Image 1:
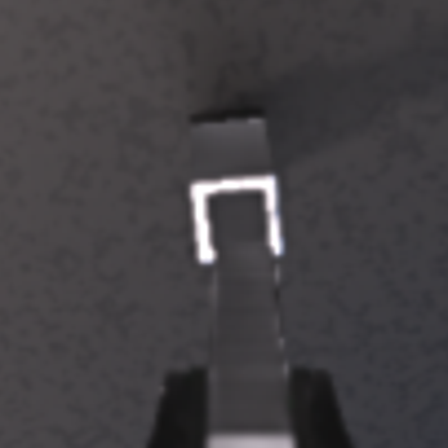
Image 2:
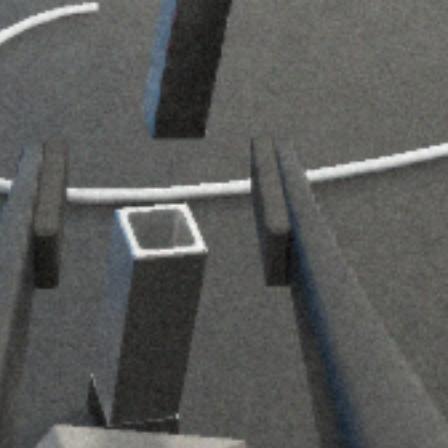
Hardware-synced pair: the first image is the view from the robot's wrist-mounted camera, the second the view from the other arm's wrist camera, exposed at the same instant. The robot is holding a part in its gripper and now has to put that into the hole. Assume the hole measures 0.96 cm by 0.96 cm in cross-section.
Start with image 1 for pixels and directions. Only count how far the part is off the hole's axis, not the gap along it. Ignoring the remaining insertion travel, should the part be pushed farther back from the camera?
No.
